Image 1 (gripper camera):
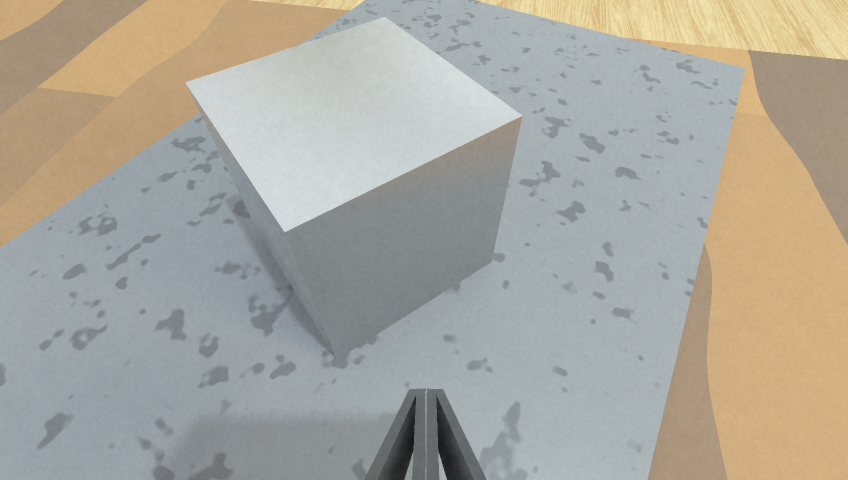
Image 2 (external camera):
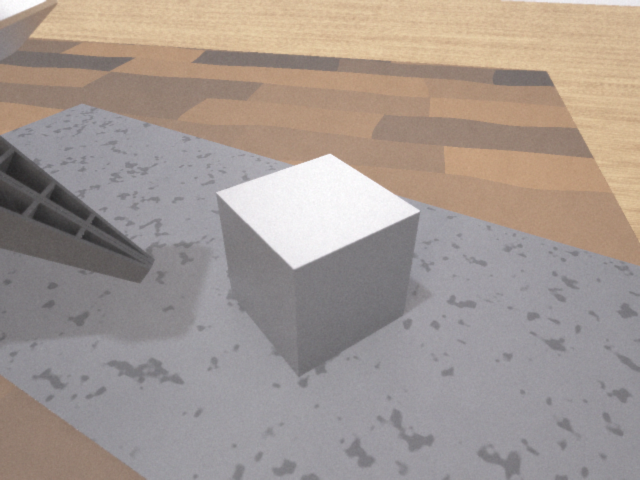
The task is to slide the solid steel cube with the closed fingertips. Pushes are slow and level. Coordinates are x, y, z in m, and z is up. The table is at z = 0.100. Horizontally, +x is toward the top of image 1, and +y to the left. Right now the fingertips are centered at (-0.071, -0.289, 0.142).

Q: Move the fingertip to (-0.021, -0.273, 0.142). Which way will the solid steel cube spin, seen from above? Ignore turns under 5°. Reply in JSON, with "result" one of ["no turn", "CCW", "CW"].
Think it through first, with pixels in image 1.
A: The push goes from (426, 411) to (370, 219).
In image 1, it goes mostly up.
The center of mass is at (361, 185). Projected to the push's height, it's at (357, 163).
The push's line passes through the center of mass.
Pushing up, through the center of mass, slides it with almost no turn.
Answer: {"result": "no turn"}
